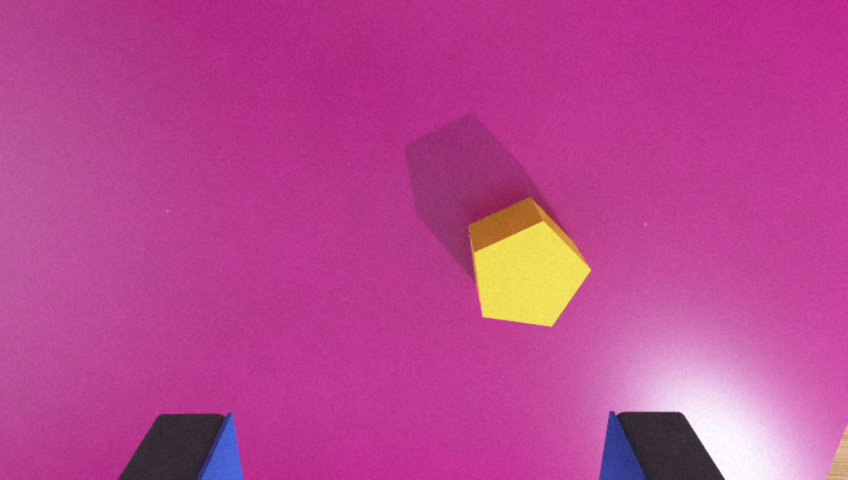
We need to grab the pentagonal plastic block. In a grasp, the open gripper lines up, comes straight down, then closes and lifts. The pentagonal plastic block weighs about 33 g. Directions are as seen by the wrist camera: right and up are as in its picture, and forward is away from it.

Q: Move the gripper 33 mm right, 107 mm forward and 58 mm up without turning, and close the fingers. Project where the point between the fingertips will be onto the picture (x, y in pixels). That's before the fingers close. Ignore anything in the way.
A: (509, 193)

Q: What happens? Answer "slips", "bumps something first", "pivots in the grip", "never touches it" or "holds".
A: slips
